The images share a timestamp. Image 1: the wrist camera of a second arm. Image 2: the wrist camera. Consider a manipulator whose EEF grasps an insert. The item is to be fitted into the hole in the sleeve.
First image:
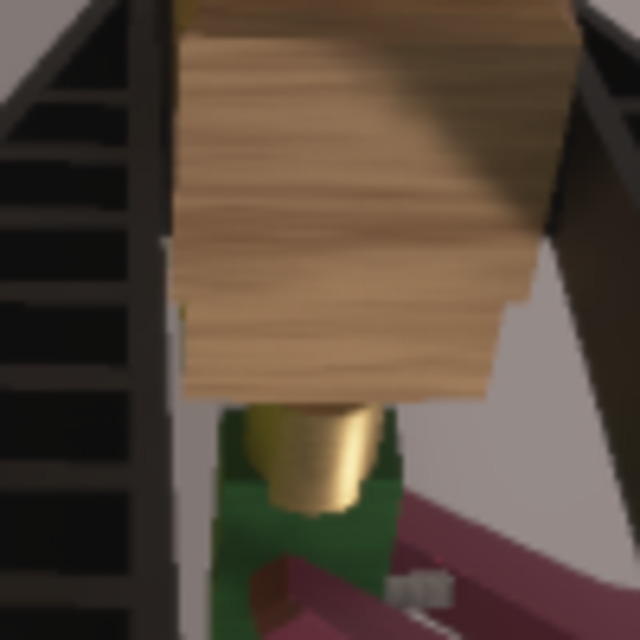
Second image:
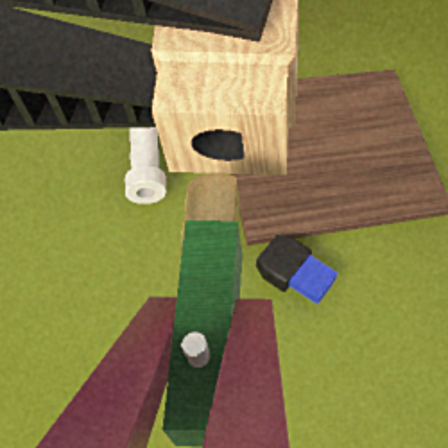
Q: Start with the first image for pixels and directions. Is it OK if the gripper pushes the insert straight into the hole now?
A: Yes. It's lined up and straight, so guide it straight in.
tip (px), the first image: (320, 366)
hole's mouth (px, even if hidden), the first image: (324, 293)
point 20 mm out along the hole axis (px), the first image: (308, 434)
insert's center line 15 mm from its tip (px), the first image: (308, 466)
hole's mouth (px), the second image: (223, 145)
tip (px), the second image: (219, 187)
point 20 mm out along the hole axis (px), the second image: (216, 233)
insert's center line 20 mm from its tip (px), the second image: (211, 280)
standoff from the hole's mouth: 10 mm
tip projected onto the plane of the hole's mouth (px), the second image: (223, 144)
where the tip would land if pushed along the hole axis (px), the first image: (328, 293)
